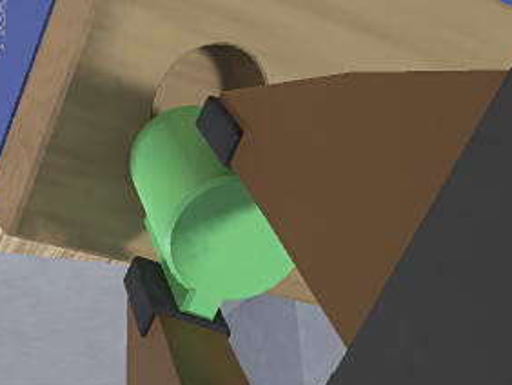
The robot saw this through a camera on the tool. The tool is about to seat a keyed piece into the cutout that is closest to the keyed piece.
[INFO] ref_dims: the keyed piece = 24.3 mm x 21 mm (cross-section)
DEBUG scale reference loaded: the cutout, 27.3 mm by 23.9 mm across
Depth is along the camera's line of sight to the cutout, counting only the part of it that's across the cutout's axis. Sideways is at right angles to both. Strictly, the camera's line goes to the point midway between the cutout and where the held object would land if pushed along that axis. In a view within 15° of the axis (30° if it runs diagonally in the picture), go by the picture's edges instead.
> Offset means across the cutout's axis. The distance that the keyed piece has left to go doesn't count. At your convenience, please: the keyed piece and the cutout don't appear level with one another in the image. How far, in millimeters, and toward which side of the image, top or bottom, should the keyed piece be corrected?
Toward the top, 10.3 mm
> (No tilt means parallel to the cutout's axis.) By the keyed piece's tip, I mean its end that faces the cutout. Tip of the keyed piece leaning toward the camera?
No
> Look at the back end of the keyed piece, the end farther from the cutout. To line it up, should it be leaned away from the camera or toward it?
Away
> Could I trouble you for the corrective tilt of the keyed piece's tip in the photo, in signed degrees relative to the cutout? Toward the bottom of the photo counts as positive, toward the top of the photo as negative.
+10°
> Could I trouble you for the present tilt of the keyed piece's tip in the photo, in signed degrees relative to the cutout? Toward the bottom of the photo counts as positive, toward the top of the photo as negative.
-10°
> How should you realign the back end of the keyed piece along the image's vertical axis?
Tilt it up
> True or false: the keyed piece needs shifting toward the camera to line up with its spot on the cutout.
False
